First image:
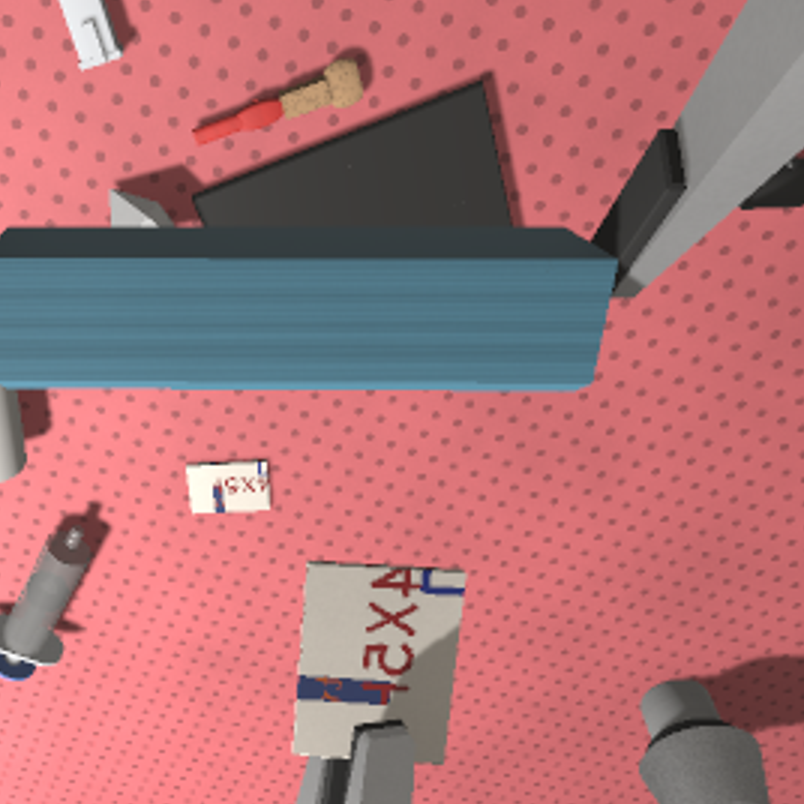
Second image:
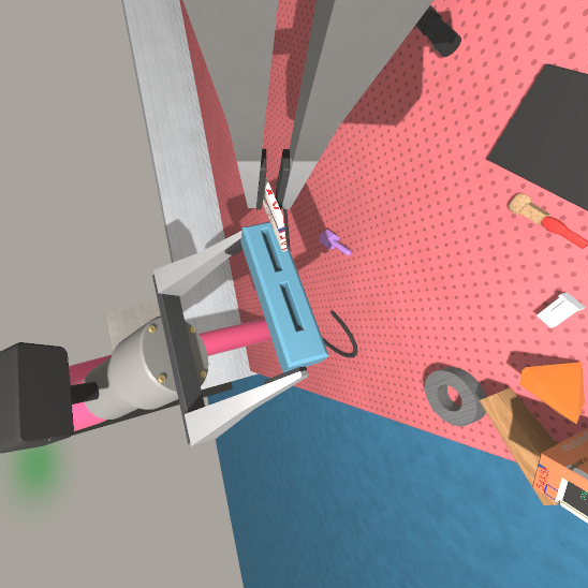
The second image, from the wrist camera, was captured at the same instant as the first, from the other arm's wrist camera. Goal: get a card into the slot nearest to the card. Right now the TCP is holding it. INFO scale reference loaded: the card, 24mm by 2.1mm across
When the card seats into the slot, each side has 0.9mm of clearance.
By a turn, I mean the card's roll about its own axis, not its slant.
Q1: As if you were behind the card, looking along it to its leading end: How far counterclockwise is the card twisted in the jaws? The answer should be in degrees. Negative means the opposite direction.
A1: 20

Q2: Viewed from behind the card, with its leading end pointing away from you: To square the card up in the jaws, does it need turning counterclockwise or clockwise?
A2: Clockwise
